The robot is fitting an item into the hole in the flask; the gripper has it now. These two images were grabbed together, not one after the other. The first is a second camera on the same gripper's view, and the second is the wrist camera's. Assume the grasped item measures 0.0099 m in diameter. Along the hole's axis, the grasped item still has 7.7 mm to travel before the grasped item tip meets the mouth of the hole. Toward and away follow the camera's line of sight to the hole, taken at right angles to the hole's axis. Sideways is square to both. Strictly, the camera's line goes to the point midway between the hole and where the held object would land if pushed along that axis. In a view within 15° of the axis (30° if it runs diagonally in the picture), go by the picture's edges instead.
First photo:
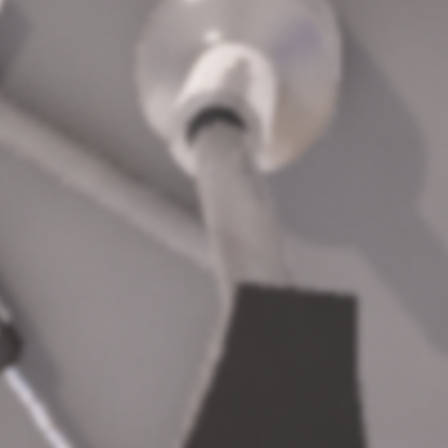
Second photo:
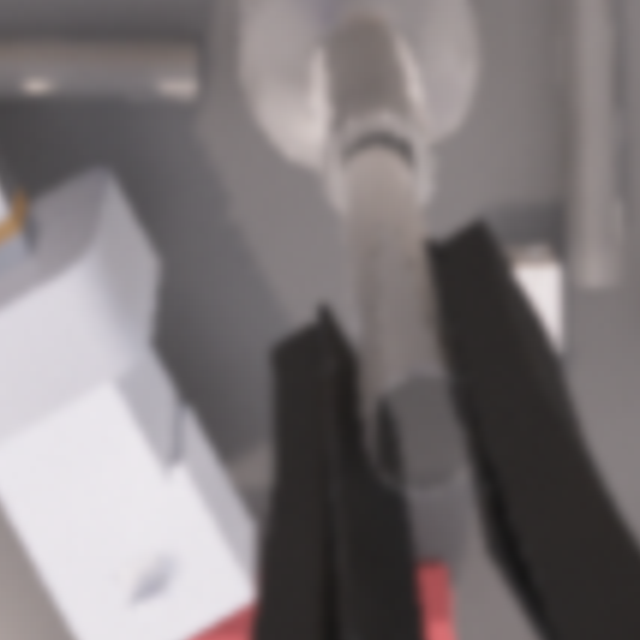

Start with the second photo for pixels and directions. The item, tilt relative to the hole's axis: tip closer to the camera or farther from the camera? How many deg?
farther, 14°
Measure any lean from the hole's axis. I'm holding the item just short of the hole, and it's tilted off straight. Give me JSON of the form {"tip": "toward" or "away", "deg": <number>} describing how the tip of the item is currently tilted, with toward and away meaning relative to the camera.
{"tip": "away", "deg": 14}
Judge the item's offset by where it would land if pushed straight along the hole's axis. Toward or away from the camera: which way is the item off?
Toward the camera
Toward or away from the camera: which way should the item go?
Away from the camera
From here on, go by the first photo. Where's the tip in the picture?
[222, 152]
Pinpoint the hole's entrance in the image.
[216, 136]
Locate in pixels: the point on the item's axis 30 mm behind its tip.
[247, 244]
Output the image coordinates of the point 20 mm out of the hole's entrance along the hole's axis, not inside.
[202, 177]
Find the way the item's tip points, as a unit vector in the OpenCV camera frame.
[-0.20, -0.56, 0.80]
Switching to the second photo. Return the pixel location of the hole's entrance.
[378, 169]
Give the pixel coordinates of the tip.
[376, 187]
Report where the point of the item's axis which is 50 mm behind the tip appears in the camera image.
[401, 313]
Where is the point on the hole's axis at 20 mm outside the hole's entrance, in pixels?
[391, 248]
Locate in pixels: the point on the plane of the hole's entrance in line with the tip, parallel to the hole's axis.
[372, 159]
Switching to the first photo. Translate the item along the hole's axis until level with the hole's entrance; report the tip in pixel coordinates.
[227, 137]
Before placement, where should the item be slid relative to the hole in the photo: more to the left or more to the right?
It should be slid more to the left.
